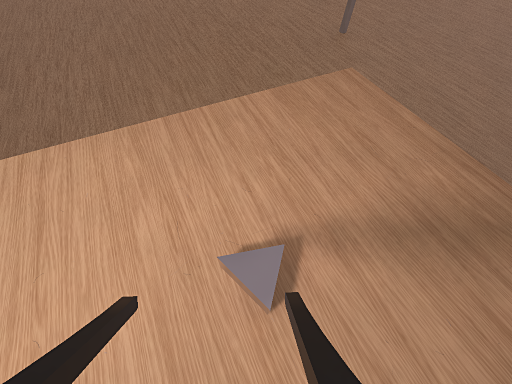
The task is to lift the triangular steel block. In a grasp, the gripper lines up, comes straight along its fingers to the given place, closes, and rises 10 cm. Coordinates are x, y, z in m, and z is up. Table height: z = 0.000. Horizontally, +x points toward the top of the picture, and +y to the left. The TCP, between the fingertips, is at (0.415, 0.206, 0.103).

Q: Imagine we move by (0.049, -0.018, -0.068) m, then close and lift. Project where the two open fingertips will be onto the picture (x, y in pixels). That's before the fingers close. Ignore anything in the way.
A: (208, 250) and (291, 249)

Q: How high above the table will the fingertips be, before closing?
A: 0.034 m

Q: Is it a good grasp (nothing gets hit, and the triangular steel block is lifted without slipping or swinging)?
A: No
